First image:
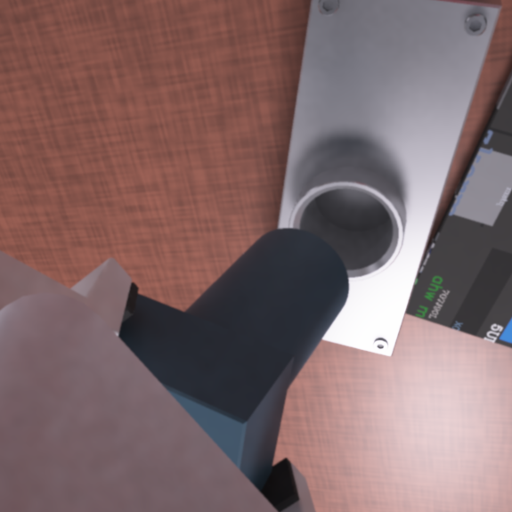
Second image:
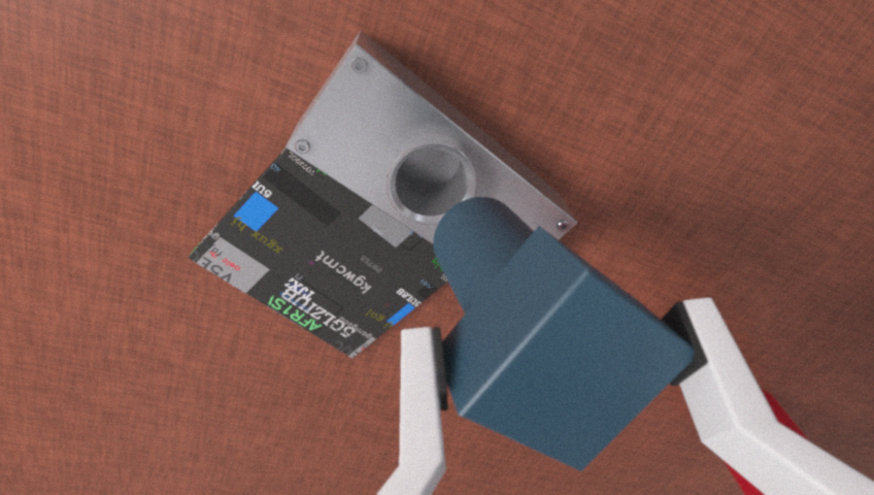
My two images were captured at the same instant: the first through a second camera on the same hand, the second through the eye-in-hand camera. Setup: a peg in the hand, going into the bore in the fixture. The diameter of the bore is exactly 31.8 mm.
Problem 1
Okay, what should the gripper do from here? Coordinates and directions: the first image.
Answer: Swing the peg's back end 12° right, pivoting on its tip. Shift the peg 9.8 mm right and 8.1 mm to the far side. Then push it straight in.
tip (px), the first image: (296, 278)
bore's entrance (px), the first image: (344, 233)
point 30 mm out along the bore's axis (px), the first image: (330, 281)
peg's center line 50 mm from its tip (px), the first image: (212, 378)
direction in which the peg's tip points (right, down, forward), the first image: [0.49, -0.50, 0.71]
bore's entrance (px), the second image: (432, 186)
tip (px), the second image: (476, 239)
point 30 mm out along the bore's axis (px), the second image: (437, 221)
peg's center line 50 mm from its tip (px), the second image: (534, 316)
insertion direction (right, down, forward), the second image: [-0.08, -0.55, 0.83]
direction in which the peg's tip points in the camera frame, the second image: [-0.22, -0.41, 0.89]
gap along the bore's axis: 45.6 mm
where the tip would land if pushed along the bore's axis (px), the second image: (461, 182)
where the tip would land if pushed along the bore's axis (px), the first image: (323, 205)

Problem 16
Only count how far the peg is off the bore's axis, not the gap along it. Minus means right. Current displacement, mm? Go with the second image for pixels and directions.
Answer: -12.6 mm

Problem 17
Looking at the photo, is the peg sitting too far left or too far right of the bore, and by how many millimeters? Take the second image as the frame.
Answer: Too far right, 12.6 mm

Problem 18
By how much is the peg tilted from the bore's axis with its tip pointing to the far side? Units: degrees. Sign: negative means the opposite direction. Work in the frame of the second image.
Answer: 6
